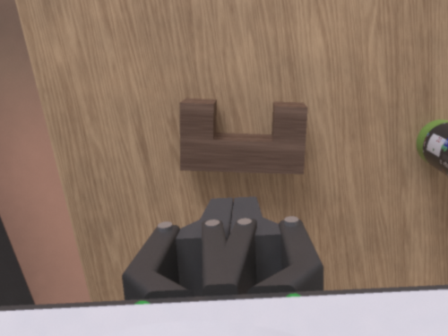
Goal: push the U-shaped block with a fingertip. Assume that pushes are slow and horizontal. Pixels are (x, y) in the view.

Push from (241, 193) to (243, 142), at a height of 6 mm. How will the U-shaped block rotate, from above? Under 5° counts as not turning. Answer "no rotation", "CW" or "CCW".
no rotation
